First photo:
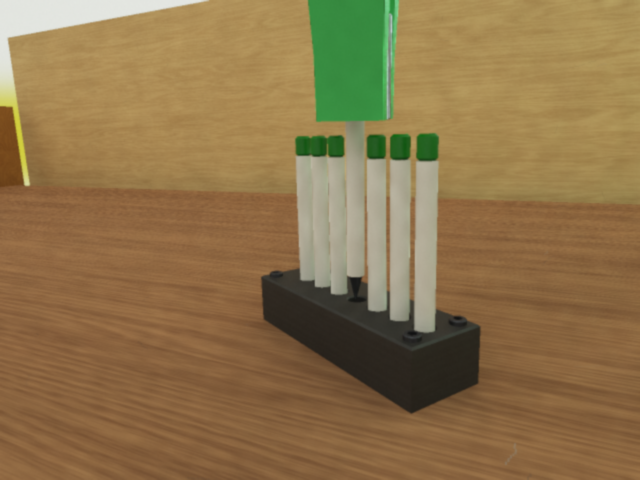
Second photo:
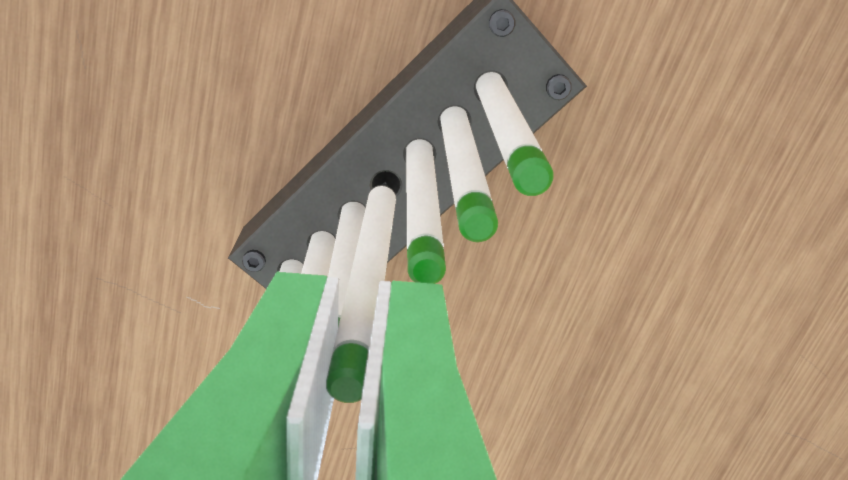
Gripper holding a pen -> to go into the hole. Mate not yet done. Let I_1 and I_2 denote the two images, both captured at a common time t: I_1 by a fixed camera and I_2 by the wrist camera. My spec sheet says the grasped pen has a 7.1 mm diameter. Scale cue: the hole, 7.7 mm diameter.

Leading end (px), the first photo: [355, 298]
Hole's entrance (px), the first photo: [357, 298]
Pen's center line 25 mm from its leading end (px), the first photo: [355, 240]
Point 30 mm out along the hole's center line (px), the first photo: [356, 227]
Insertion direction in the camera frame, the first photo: [0.03, 0.98, 0.21]
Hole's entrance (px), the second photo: [386, 185]
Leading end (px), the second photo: [384, 183]
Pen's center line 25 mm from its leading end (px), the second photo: [377, 222]
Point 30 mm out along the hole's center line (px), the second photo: [383, 231]
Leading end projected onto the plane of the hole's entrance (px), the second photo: [384, 183]
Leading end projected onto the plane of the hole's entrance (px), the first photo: [355, 299]

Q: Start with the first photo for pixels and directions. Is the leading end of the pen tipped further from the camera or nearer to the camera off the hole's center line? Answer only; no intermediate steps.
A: Further

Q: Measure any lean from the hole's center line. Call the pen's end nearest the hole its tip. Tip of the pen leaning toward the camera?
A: No

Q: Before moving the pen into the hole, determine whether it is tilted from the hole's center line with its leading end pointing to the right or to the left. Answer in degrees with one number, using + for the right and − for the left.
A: -1

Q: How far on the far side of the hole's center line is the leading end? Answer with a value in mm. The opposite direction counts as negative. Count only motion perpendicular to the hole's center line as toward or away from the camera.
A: -0.2

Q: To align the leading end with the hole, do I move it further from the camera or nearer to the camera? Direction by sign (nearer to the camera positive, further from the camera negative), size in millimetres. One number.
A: -0.2

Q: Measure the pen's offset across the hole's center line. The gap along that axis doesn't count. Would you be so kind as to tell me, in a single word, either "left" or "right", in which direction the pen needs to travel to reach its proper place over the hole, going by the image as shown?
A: right
